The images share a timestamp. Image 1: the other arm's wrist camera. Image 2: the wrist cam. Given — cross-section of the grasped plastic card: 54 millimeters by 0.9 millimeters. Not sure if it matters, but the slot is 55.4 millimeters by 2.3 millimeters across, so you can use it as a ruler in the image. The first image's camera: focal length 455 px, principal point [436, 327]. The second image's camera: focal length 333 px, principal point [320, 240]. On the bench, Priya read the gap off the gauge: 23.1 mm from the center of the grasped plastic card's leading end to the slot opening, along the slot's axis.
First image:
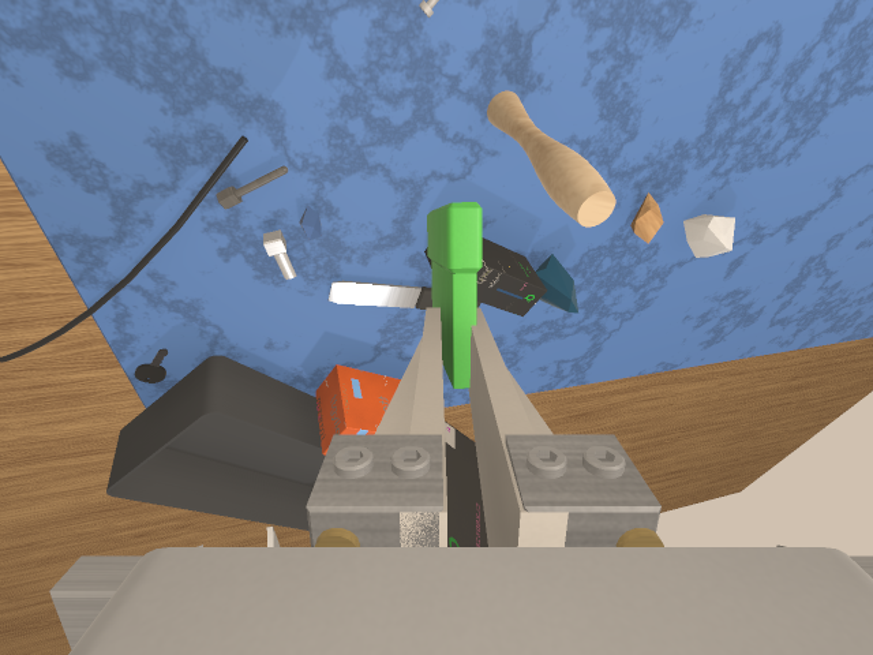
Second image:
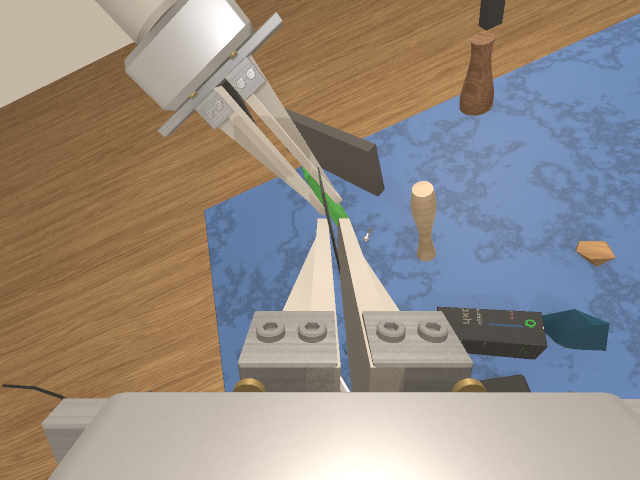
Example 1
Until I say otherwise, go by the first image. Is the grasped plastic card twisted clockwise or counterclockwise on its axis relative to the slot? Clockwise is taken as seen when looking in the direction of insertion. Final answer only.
clockwise

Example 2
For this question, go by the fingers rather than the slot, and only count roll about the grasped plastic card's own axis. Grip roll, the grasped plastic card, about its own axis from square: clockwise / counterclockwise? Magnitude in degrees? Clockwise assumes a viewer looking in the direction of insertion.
counterclockwise, 13°

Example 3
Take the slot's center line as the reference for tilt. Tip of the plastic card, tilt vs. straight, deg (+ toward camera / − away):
-2°

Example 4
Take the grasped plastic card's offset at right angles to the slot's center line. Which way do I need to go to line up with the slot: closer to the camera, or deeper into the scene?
Deeper into the scene.

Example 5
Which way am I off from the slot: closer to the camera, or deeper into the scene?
Closer to the camera.
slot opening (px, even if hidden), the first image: [450, 361]
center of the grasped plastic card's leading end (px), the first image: [456, 429]
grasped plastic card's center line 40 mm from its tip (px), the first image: [456, 529]
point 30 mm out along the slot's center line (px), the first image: [451, 436]
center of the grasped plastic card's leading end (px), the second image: [327, 206]
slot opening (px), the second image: [331, 209]
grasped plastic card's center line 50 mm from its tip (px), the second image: [331, 228]
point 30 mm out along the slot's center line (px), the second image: [334, 220]
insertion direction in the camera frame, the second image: [-0.05, -0.35, 0.94]
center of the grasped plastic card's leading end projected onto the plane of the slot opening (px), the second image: [324, 198]
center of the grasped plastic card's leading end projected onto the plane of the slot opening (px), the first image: [455, 368]

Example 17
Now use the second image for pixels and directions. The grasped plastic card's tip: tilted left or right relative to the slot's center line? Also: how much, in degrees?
right, 1°
